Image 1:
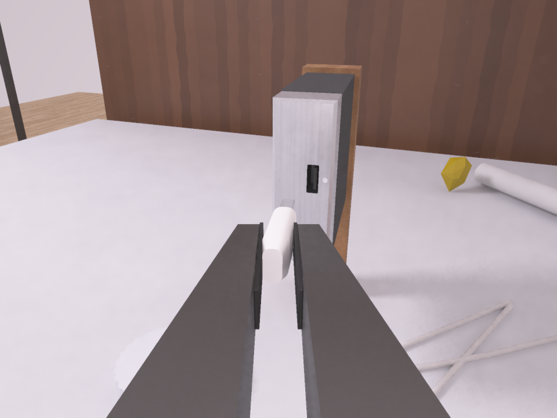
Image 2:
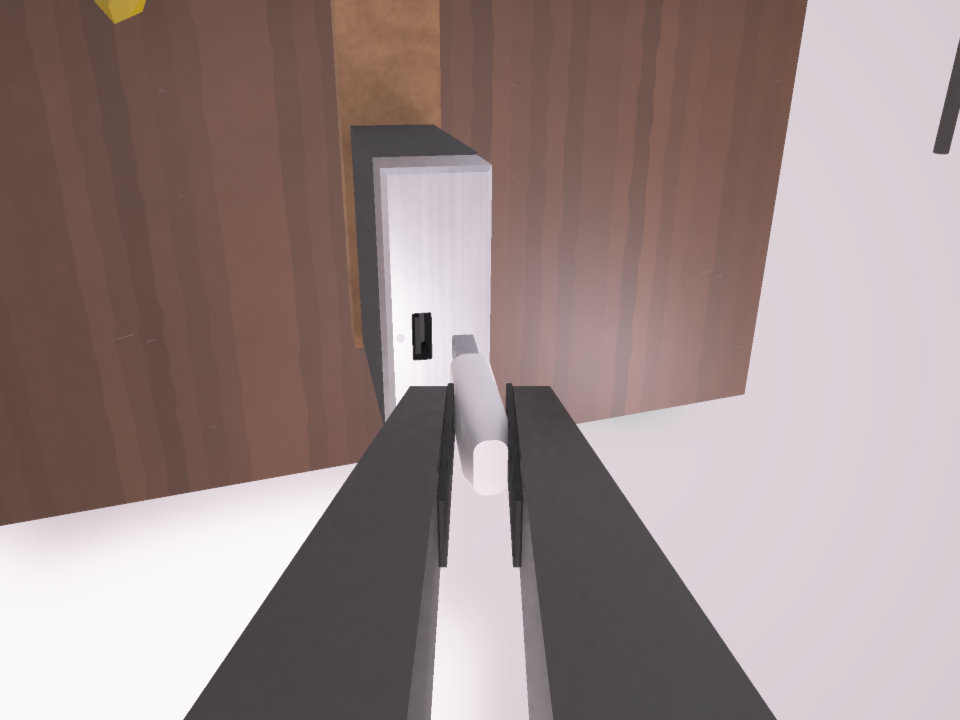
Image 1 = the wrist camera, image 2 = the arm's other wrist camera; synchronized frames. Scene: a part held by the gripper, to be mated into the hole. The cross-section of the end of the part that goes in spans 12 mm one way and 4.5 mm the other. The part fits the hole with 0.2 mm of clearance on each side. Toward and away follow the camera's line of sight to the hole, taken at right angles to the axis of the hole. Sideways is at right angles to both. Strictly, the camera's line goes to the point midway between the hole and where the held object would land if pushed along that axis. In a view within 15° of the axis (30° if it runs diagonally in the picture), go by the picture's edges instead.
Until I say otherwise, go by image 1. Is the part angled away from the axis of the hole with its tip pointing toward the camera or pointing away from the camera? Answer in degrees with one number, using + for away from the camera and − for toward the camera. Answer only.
5
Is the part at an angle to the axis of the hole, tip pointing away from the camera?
yes
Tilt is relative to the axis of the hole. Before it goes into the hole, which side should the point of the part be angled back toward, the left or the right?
It should be angled back toward the right.
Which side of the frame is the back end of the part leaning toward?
Right
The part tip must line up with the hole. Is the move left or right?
right
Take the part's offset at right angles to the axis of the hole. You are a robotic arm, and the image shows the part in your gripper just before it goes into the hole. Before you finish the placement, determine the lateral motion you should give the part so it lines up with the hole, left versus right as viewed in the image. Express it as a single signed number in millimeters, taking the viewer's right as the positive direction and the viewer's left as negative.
+2 mm
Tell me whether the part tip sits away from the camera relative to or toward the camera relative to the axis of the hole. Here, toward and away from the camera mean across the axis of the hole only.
away
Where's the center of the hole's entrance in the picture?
[312, 179]
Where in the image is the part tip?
[288, 214]
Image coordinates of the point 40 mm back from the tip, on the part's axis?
[272, 265]
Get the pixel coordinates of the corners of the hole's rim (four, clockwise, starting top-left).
[307, 164], [319, 165], [317, 193], [306, 192]
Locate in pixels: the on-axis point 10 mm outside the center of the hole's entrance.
[308, 187]
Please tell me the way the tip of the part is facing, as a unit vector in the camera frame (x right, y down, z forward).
[0.13, -0.35, 0.93]
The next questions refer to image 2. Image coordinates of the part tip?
[462, 359]
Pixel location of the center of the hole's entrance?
[422, 336]
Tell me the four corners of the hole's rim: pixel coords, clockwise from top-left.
[411, 313], [431, 312], [432, 359], [412, 360]
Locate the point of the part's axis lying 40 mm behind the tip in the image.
[489, 466]
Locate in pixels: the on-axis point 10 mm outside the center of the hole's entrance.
[428, 352]
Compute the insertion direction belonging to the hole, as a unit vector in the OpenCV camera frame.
[-0.23, -0.39, 0.89]
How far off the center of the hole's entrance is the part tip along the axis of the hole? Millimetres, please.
27 mm
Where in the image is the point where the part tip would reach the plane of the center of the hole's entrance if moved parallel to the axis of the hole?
[439, 317]
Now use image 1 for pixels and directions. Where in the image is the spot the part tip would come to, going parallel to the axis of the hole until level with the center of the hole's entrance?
[301, 188]
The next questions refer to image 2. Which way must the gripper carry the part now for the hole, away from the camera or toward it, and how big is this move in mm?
Away from the camera, 3 mm.
